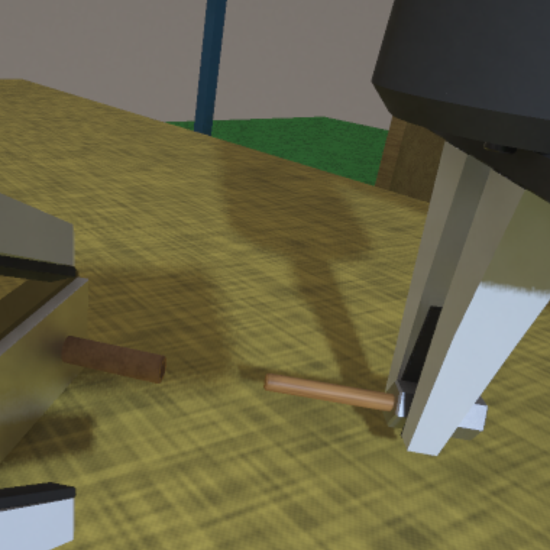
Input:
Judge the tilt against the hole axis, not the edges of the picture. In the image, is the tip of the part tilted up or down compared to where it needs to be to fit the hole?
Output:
down
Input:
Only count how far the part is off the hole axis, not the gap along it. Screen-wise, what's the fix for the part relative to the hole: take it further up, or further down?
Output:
Take it further down on the screen.
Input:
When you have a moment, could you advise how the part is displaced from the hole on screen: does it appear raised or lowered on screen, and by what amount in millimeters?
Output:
Raised, 2.7 mm
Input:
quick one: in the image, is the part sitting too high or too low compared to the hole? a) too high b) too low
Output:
a
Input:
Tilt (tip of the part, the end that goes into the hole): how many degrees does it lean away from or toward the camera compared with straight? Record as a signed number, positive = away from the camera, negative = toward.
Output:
-11°
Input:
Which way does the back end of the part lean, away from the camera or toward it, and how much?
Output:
Away from the camera, 11 degrees.
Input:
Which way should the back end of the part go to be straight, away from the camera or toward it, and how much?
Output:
Toward the camera, 11 degrees.
